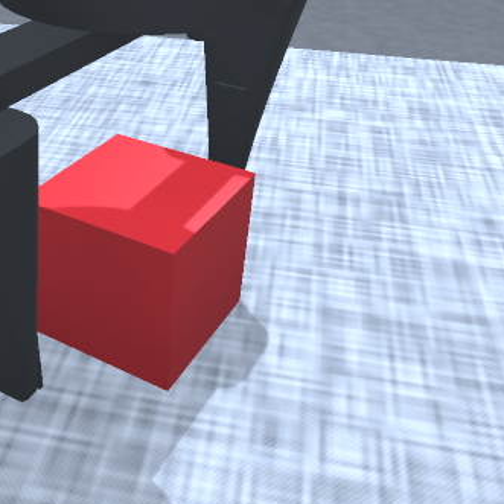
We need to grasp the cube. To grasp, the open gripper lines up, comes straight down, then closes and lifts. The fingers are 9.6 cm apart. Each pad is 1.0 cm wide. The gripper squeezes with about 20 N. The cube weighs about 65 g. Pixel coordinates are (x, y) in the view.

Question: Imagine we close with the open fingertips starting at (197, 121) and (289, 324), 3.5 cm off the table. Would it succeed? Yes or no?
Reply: No
